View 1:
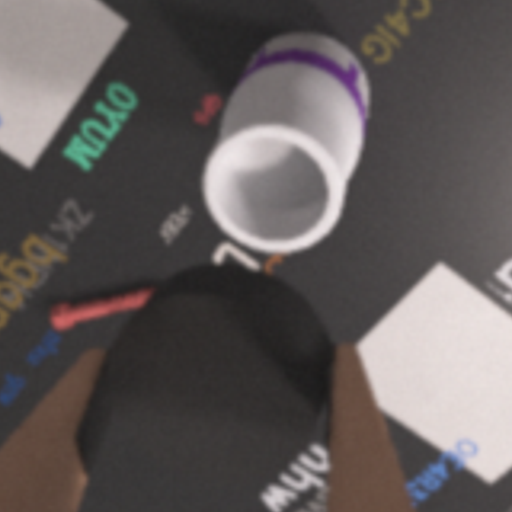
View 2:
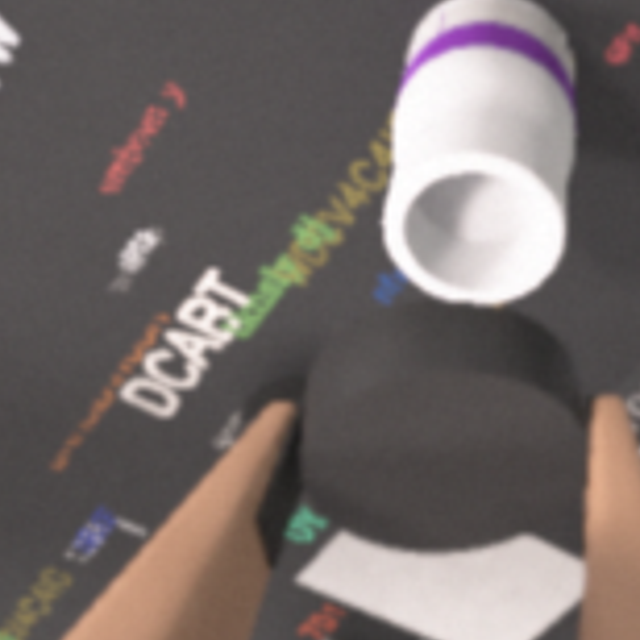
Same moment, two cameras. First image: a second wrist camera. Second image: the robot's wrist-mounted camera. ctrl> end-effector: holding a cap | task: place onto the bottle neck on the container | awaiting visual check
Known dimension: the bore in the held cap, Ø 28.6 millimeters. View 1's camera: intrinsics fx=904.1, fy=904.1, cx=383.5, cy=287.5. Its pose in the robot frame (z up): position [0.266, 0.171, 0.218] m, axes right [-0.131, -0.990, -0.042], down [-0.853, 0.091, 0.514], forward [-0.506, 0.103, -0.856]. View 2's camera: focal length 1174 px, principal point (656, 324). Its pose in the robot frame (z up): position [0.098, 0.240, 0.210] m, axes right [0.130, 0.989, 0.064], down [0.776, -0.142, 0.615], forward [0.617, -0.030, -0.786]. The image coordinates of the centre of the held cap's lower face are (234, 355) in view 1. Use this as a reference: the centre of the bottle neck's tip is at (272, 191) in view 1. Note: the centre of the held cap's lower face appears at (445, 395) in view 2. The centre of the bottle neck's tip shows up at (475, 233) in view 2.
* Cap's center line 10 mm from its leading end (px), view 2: (448, 460)
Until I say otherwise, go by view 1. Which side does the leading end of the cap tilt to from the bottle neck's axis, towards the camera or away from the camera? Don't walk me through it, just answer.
Away
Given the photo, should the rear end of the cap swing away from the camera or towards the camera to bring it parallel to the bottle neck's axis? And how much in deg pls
4.0° away
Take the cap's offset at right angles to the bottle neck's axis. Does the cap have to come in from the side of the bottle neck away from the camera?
Yes
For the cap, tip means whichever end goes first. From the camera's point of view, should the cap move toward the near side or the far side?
Toward the near side.
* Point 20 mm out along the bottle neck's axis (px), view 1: (255, 239)
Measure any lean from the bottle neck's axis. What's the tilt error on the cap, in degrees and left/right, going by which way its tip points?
7.1° right
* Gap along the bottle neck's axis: 0.045 m
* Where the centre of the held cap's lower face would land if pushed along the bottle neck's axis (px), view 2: (468, 194)
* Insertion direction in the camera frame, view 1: [0.04, -0.51, 0.86]
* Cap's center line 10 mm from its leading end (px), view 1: (215, 388)
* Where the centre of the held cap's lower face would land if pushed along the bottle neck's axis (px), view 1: (276, 223)
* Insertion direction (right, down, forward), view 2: [-0.06, -0.61, 0.79]
